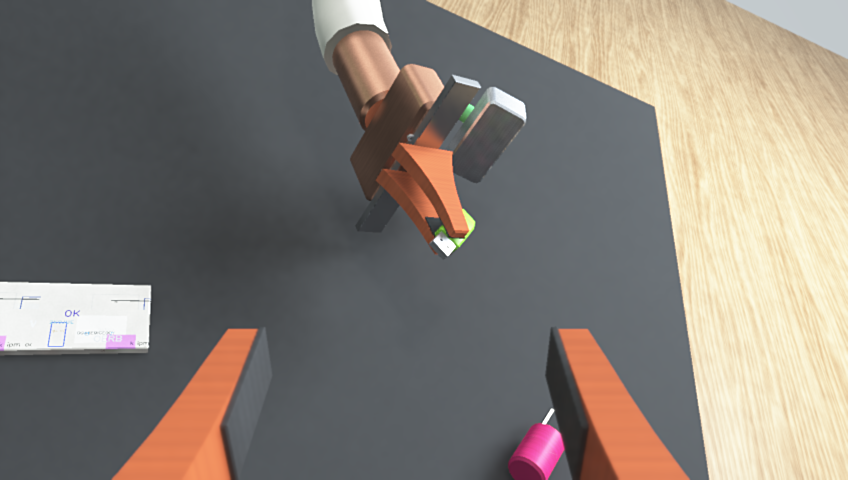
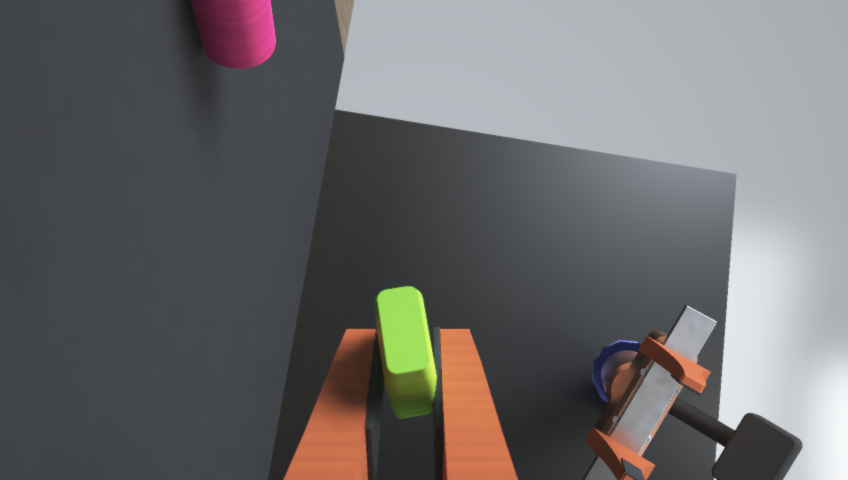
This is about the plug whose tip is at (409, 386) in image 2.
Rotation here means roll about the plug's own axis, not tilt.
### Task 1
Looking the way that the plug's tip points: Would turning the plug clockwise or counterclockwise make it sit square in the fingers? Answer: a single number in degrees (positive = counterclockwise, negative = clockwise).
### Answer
-10

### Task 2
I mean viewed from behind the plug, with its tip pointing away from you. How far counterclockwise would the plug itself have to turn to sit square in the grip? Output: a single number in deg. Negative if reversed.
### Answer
-10

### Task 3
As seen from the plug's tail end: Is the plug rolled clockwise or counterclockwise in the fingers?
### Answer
Counterclockwise
